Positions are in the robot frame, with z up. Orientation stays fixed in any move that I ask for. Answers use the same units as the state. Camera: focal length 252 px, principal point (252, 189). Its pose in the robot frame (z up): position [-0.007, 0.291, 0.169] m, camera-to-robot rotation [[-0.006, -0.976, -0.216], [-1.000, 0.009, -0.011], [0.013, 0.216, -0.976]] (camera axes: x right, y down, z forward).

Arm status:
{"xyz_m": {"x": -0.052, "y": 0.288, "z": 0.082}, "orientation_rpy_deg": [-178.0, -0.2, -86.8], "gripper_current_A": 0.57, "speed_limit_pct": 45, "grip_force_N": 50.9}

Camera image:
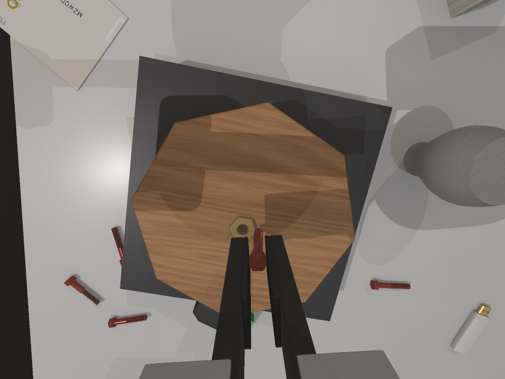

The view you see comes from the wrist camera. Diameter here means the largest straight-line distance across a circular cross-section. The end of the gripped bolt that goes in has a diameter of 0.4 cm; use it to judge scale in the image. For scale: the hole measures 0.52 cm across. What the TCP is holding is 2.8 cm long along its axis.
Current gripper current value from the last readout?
0.57 A

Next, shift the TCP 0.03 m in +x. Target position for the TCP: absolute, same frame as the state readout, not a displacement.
{"x": -0.022, "y": 0.288, "z": 0.082}
